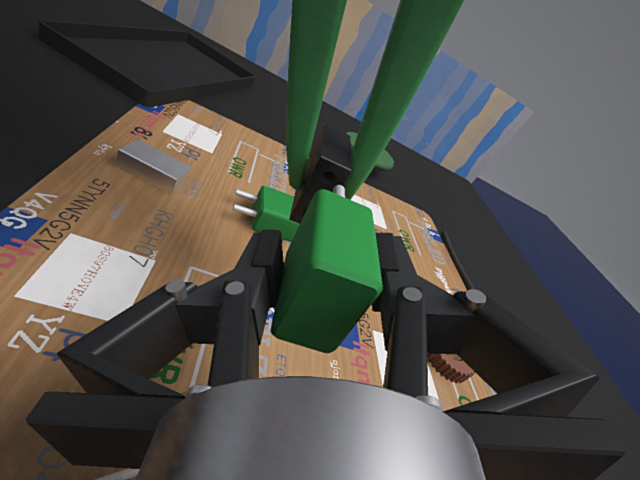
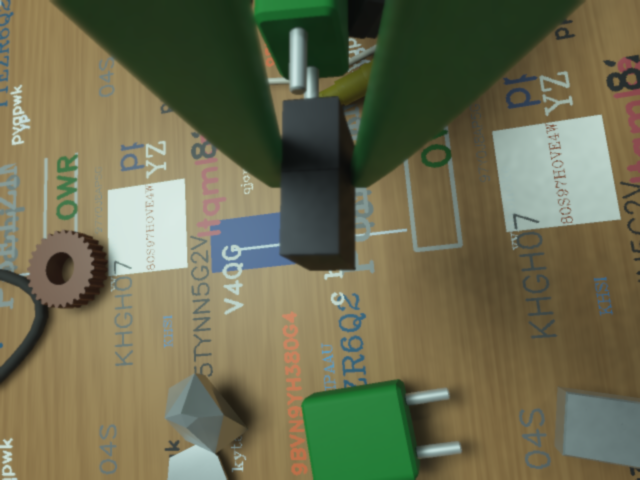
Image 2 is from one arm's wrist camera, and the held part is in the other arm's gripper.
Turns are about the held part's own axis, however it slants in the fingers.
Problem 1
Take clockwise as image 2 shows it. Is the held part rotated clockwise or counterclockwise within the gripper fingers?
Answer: counterclockwise
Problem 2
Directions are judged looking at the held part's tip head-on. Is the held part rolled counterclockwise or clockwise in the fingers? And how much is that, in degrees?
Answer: counterclockwise, 24 deg
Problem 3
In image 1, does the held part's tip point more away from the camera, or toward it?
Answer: away
